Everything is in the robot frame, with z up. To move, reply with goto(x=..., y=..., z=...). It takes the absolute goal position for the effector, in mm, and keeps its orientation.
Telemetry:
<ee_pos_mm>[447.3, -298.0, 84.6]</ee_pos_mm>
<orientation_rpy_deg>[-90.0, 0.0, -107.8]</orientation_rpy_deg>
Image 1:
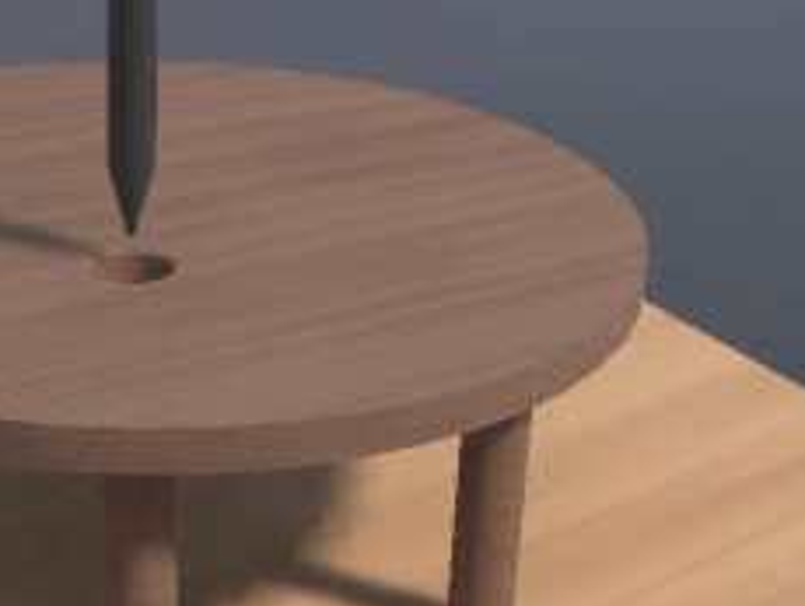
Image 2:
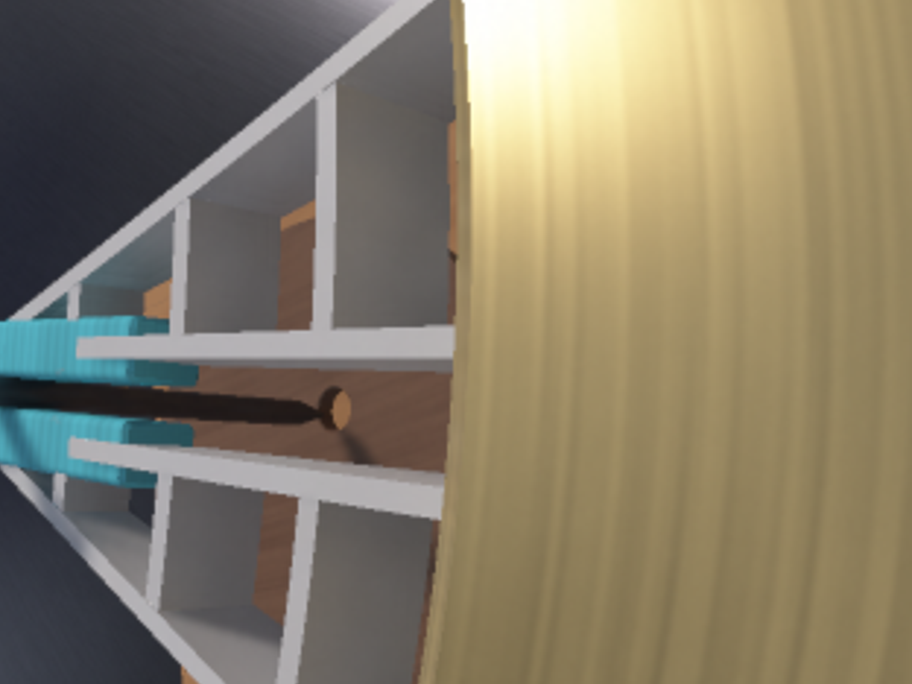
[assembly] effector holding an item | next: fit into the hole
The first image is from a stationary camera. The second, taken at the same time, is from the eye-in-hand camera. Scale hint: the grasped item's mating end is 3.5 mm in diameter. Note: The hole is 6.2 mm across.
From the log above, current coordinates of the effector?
[447.3, -298.0, 84.6]
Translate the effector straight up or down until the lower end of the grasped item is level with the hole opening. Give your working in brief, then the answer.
Now at [447.3, -298.0, 84.6]
Move by [0.0, 0.0, -2.0]
x: 447.3 + 0.0 = 447.3
y: -298.0 + 0.0 = -298.0
z: 84.6 - 2.0 = 82.6
Answer: goto(x=447.3, y=-298.0, z=82.6)
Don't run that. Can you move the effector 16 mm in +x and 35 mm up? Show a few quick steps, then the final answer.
Now at [447.3, -298.0, 84.6]
Move by [16.0, 0.0, 35.0]
x: 447.3 + 16.0 = 463.3
y: -298.0 + 0.0 = -298.0
z: 84.6 + 35.0 = 119.6
Answer: goto(x=463.3, y=-298.0, z=119.6)
